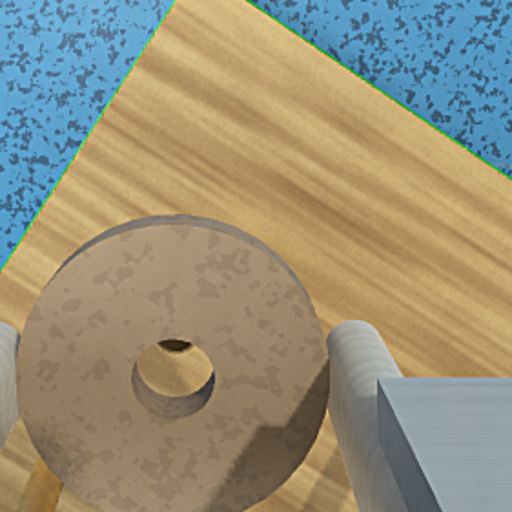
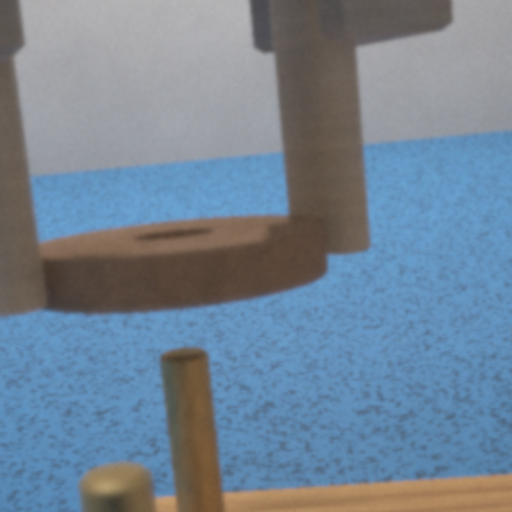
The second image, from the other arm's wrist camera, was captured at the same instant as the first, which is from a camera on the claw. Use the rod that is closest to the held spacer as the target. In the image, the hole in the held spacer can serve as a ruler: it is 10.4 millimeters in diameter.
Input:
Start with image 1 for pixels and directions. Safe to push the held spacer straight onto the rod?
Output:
Yes. It's lined up and straight, so push it straight on.
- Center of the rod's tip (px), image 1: (176, 333)
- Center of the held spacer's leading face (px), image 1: (175, 359)
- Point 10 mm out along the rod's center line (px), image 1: (172, 360)
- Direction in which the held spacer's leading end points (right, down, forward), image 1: [-0.01, -0.12, 0.99]
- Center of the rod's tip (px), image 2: (183, 351)
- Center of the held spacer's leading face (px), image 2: (178, 283)
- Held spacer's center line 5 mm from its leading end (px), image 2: (174, 245)
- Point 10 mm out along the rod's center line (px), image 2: (175, 276)
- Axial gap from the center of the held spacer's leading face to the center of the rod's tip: 9 mm
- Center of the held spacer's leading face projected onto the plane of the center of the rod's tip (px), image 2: (186, 351)
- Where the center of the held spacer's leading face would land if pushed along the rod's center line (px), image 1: (178, 334)
